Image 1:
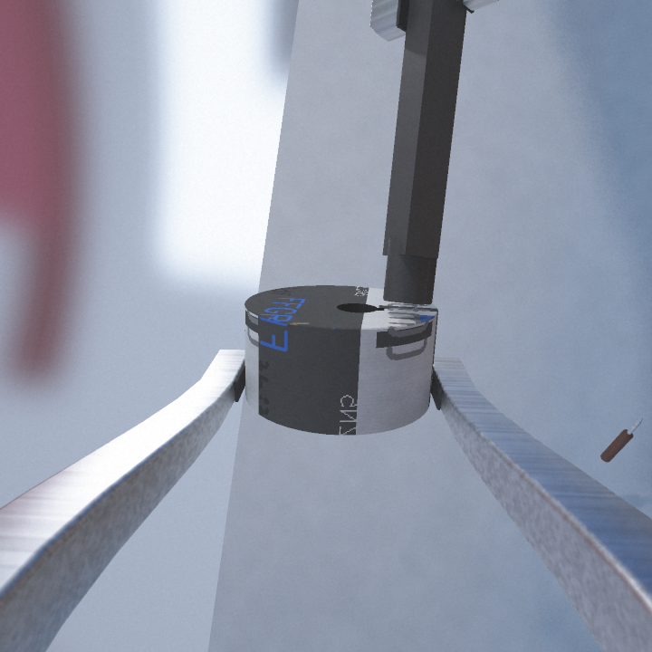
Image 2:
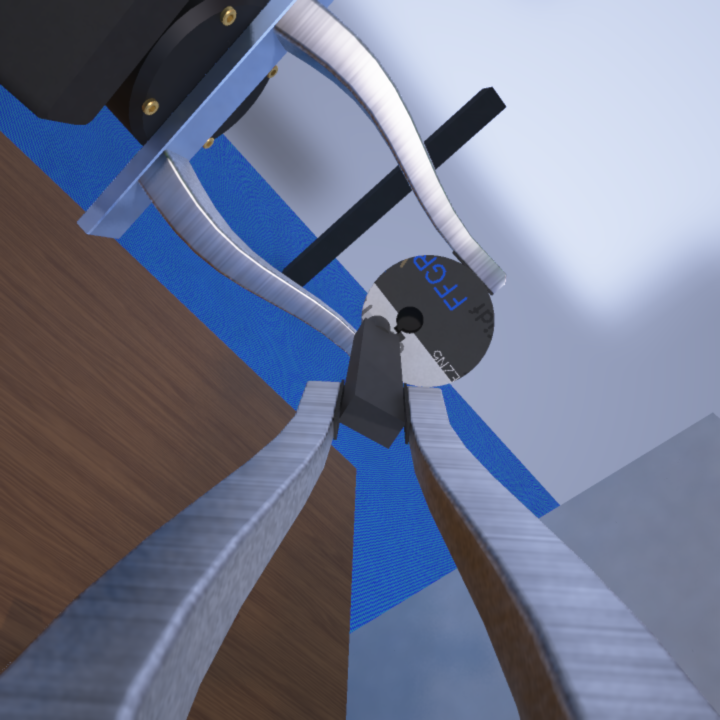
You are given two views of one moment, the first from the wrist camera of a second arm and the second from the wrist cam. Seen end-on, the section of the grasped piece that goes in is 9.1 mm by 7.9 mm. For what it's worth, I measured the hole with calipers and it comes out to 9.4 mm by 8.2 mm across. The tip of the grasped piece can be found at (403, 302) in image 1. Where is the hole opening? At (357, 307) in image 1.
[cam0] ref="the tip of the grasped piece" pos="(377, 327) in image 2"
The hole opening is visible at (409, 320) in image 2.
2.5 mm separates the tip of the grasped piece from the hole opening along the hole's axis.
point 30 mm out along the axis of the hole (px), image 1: (365, 146)
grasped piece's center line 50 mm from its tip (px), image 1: (435, 18)
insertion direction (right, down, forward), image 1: [-0.03, 0.96, 0.26]
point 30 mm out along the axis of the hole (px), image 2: (406, 332)
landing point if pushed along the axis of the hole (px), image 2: (377, 327)
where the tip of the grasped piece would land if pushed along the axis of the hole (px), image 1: (402, 315)
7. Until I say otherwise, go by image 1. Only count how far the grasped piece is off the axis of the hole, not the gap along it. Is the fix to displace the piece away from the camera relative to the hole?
Yes
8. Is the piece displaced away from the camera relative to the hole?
No
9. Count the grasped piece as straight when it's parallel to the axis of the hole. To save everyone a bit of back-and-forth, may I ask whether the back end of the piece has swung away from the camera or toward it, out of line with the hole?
Away
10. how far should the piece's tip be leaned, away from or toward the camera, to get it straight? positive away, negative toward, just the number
+10°
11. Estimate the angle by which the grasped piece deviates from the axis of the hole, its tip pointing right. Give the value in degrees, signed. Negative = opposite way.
-3
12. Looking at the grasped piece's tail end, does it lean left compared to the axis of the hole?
no
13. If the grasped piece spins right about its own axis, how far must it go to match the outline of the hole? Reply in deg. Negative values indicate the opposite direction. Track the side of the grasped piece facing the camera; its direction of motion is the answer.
-21
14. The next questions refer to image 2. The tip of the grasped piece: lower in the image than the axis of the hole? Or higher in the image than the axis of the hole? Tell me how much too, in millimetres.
lower, 2.2 mm
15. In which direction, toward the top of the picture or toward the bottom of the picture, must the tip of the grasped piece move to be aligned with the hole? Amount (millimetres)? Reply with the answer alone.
up, 2.2 mm
